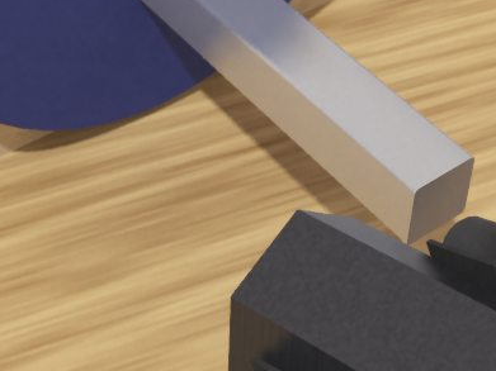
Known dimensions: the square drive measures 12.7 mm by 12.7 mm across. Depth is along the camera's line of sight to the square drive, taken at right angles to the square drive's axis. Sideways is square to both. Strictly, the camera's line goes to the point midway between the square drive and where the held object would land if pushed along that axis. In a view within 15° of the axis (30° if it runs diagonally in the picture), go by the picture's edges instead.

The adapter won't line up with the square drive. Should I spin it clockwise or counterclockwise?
Spin it 10° counterclockwise.

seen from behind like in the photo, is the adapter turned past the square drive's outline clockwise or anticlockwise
clockwise

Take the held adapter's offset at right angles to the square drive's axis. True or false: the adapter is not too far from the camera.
True
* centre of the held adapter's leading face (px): [291, 299]
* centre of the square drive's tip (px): [440, 201]
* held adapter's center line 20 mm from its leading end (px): [407, 365]
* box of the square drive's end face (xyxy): [406, 155, 475, 247]
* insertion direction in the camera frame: [-0.62, -0.51, 0.60]
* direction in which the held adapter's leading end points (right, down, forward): [-0.75, -0.30, 0.59]
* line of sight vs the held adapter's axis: 60 deg
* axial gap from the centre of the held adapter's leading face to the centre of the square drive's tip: 3.5 mm
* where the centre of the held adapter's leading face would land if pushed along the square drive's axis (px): [275, 283]
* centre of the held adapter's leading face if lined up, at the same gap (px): [456, 215]
